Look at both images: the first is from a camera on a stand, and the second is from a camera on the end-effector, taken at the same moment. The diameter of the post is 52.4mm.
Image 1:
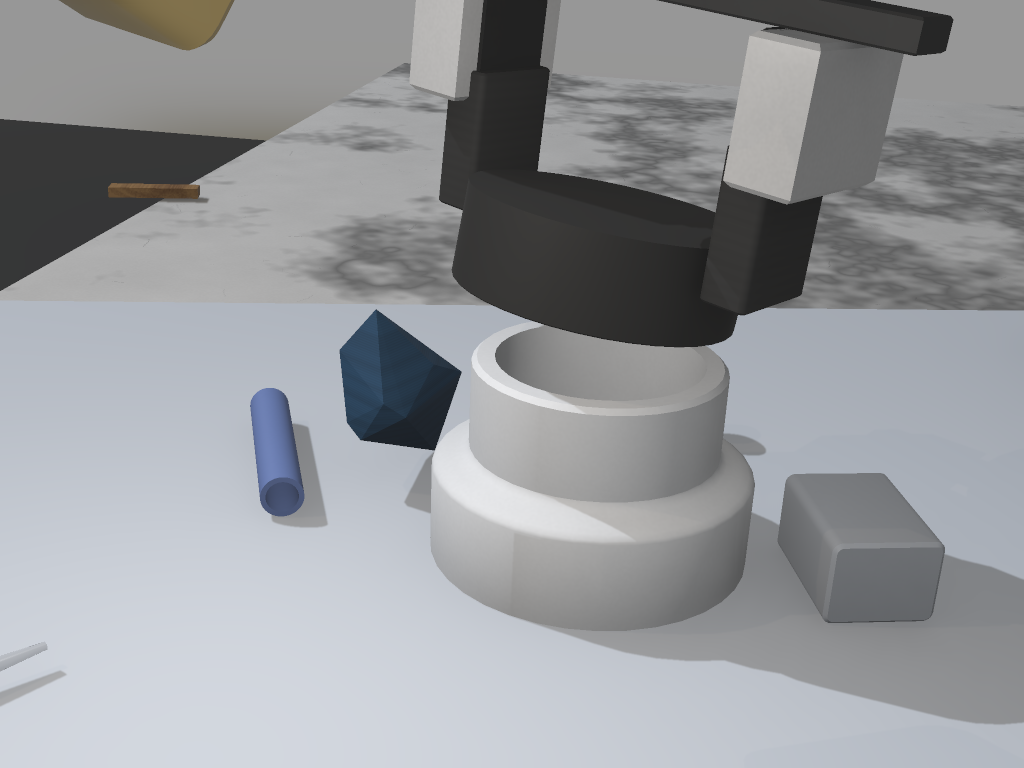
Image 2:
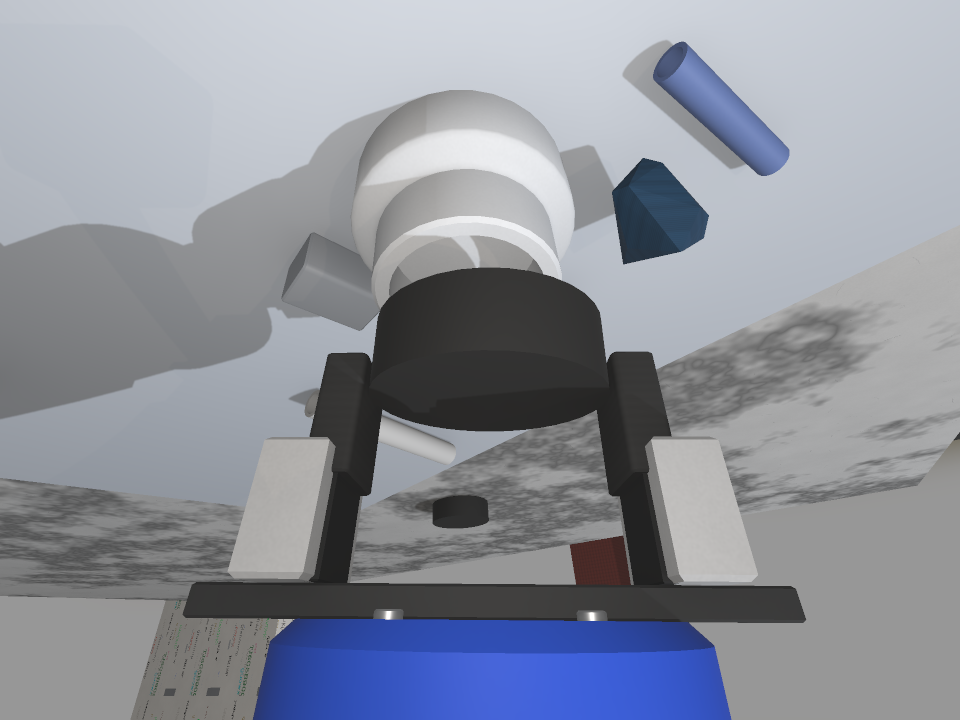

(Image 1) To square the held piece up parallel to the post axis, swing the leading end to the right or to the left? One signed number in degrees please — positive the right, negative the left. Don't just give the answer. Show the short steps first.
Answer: Leading end at (592, 298)
10 mm back along its center line: (603, 250)
If it were straight, that would be at (595, 250)
The difference has a component of 7.3 px to the right
At about 4.99 px/mm, that's 7.3 / 4.99 = 1.5 mm
Its rear end leans asin(1.5 / 10) = 9° that way, so its leading end points to the left
Answer: 9
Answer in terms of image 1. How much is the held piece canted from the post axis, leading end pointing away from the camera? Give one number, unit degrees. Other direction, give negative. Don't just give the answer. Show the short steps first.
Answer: Leading end at (592, 298)
10 mm back along its center line: (603, 250)
If it were straight, that would be at (595, 250)
The difference has a component of 1.1 px further from the camera
At about 1.4 px/mm, that's 1.1 / 1.4 = 0.8 mm
Its rear end leans asin(0.8 / 10) = 5° that way, so its leading end points nearer to the camera
Answer: -5
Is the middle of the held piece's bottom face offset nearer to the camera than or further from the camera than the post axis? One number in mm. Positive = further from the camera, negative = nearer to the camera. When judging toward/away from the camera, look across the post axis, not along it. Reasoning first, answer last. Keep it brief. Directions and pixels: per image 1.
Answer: Image 1: leading end at (592, 298), post at (600, 359)
Image 2: leading end at (488, 332), post at (467, 296)
Let g be the gap along the axis, d the offset away from image 1's camera, and s the offset to the right in image 1
s ≈ -2.5 mm
In image 1 it looks 12.3 mm out along the axis: 0.93 g + 0.36 d = 12.3
In image 2 it looks 5.0 mm across the axis (right is positive): 0.61 d - 0.79 s = 5.0
Solving: g = 11.3 mm, d = 5.0 mm
Answer: 5.0
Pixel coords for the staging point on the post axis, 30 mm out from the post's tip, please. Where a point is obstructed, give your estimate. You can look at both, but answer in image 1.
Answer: (611, 215)
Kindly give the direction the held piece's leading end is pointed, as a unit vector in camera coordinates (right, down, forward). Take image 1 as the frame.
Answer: [-0.19, 0.93, 0.31]
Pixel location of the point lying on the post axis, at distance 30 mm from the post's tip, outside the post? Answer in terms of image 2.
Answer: (473, 391)
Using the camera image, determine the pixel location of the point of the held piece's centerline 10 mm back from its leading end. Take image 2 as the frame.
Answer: (488, 367)
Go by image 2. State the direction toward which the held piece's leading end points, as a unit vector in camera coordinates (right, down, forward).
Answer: [0.01, -0.91, 0.41]
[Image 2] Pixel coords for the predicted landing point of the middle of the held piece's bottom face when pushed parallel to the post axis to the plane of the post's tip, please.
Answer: (486, 301)
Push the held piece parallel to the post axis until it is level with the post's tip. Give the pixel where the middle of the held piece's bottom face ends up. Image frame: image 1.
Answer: (589, 349)
